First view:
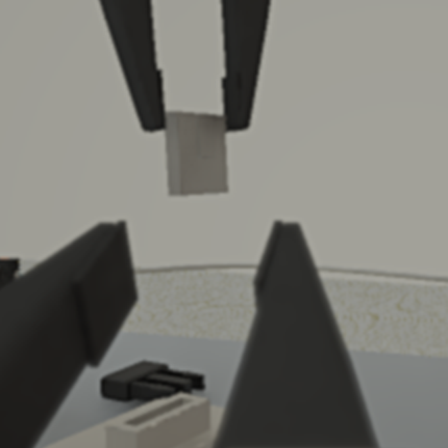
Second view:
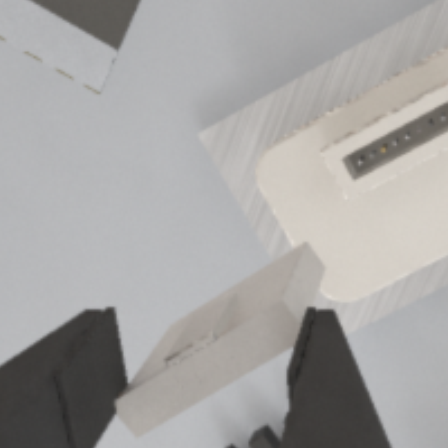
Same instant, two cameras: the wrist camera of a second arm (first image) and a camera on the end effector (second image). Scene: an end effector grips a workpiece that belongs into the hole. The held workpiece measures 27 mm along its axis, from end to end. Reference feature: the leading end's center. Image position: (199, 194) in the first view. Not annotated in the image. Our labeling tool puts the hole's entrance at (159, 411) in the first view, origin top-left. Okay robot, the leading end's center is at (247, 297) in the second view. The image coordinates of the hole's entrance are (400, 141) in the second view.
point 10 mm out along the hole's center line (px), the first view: (158, 381)
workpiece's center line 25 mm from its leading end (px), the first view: (195, 119)
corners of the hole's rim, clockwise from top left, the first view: (121, 423), (181, 397), (195, 400), (135, 426)
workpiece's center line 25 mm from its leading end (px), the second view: (210, 365)
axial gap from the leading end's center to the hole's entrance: 67 mm
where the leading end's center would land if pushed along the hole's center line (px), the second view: (305, 213)
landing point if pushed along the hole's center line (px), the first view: (204, 385)
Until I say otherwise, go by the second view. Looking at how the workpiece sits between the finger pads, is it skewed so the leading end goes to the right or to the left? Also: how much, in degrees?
0°
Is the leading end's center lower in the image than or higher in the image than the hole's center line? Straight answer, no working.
lower
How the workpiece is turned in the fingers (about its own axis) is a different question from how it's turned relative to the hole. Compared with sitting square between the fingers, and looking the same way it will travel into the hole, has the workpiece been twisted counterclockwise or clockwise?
counterclockwise
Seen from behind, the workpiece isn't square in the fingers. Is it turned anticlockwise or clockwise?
anticlockwise
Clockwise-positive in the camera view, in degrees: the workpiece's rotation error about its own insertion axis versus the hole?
-4°
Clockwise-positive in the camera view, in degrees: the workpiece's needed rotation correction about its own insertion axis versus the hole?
4°
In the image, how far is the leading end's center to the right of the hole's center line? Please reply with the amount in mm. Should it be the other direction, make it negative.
-22
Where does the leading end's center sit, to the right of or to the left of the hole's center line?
left
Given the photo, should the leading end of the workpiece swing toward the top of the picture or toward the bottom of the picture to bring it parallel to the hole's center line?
down
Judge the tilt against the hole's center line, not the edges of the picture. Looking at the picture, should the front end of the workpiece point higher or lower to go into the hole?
lower
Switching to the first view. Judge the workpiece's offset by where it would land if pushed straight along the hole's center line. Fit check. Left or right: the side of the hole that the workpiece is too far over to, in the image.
Right
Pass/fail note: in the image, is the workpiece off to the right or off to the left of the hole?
Off to the right
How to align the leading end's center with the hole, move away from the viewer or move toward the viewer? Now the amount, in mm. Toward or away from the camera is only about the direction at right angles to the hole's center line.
toward, 23 mm
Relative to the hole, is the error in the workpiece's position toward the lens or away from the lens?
Away from the lens
